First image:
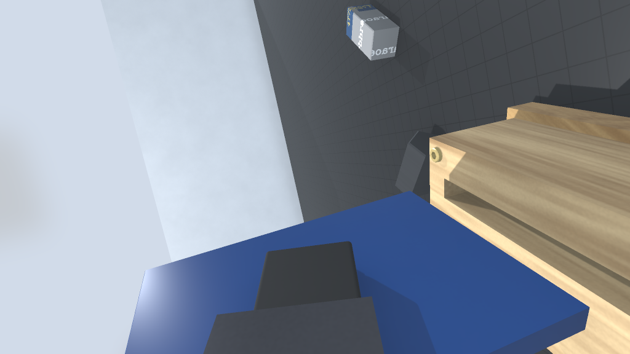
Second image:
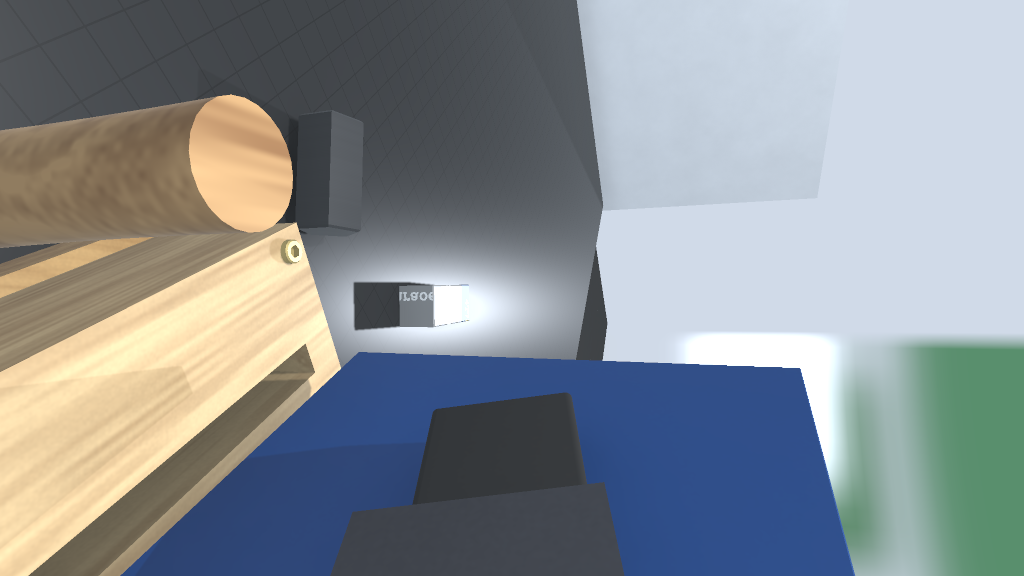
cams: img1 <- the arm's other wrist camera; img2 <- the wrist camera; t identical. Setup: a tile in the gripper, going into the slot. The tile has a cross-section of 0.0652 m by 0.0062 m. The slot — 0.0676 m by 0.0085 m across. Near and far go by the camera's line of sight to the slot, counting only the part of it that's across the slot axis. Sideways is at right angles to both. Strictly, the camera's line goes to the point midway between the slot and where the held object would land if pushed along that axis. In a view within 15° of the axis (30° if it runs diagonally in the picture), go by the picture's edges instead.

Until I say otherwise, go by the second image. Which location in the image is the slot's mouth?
[209, 447]
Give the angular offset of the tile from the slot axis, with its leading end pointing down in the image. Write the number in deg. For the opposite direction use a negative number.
-1
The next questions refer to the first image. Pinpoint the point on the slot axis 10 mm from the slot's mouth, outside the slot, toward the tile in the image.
[485, 238]
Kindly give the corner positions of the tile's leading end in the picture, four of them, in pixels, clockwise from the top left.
[410, 190], [590, 306], [585, 329], [411, 204]
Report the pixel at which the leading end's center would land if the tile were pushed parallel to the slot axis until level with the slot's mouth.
[512, 227]
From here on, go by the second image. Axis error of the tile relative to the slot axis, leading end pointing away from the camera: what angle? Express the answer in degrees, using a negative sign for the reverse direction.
2
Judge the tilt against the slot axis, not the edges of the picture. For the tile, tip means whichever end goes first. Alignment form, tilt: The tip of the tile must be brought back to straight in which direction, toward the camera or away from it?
The tip must be brought back 2° toward the camera.
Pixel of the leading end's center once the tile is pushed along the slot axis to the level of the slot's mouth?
[211, 448]
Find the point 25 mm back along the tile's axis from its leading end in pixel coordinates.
[380, 467]
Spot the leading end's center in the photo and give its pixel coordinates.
[268, 453]
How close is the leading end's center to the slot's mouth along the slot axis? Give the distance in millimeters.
13.9 mm
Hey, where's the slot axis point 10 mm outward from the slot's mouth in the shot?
[250, 451]
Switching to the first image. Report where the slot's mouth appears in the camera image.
[513, 229]
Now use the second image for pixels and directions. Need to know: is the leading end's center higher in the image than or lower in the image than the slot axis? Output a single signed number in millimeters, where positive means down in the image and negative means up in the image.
0.1
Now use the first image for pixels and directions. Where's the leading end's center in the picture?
[473, 240]
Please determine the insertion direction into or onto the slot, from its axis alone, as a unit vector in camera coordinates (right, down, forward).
[0.95, -0.23, 0.20]
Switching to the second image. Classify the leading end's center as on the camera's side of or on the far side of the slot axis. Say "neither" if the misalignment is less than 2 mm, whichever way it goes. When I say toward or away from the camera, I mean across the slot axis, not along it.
neither
